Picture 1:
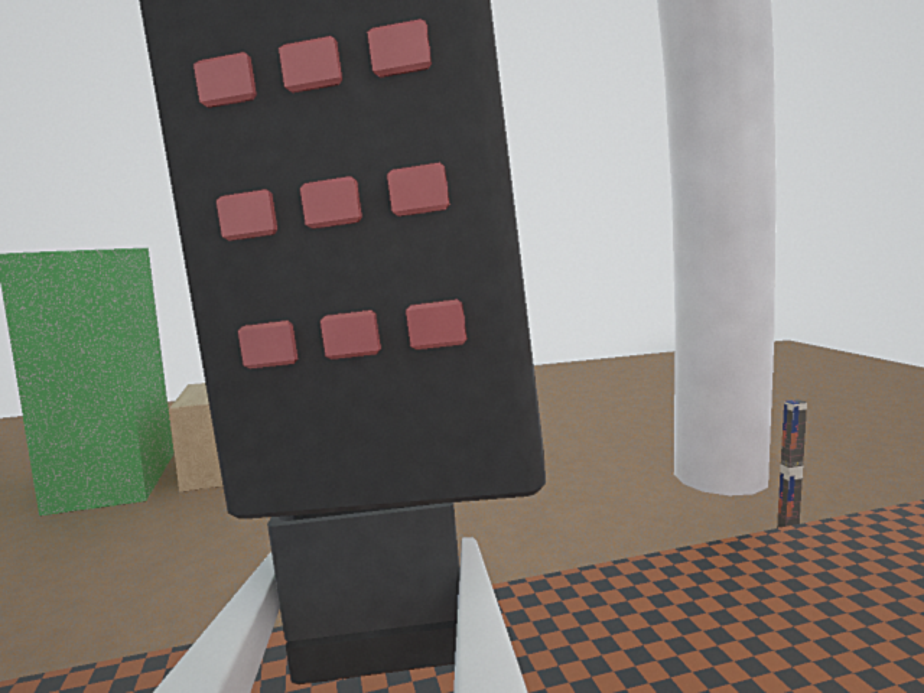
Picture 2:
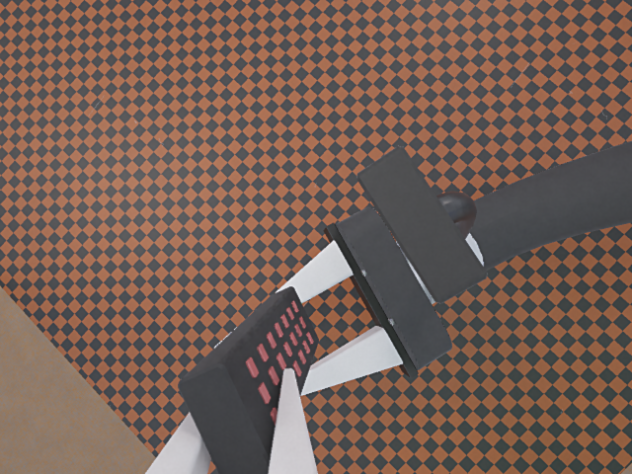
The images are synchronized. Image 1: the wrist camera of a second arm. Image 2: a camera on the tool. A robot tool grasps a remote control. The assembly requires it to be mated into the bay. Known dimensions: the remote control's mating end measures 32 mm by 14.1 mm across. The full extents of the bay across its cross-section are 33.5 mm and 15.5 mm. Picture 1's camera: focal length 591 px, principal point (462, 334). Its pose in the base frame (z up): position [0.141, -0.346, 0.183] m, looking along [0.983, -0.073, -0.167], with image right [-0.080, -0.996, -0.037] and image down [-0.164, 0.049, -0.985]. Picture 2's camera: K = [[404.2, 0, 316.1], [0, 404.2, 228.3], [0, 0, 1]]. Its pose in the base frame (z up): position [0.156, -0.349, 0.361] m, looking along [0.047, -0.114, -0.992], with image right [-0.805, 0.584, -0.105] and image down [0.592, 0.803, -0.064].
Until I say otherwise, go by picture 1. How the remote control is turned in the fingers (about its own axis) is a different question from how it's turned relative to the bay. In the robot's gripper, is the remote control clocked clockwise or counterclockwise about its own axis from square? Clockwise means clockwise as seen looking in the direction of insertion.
counterclockwise
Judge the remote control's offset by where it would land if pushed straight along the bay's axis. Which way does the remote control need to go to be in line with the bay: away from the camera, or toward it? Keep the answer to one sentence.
It needs to go away from the camera.
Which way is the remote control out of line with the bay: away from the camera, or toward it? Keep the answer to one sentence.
It is out of line toward the camera.
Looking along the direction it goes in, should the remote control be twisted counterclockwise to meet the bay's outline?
Yes.
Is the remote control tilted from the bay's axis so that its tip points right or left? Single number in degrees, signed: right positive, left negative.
2
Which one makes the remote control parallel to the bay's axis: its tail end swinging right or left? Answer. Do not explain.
right
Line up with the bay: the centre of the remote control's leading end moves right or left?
left
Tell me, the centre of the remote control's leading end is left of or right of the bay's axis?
right
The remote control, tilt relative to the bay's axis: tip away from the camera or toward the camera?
toward
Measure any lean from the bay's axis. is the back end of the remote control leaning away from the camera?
yes
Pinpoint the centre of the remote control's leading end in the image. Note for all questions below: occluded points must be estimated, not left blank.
(395, 484)
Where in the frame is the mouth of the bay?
(364, 495)
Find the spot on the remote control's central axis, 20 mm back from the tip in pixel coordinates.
(368, 298)
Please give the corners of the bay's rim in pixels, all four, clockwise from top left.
(291, 489), (442, 472), (446, 503), (275, 522)
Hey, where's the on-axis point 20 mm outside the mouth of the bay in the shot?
(353, 404)
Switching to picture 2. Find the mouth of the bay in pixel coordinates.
(230, 384)
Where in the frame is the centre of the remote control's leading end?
(294, 318)
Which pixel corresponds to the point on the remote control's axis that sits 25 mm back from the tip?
(284, 334)
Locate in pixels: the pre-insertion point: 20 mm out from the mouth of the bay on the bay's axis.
(219, 397)
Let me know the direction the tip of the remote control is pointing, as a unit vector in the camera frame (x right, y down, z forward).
[0.12, -0.05, 0.99]
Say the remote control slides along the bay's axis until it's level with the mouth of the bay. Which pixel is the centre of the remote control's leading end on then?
(300, 309)
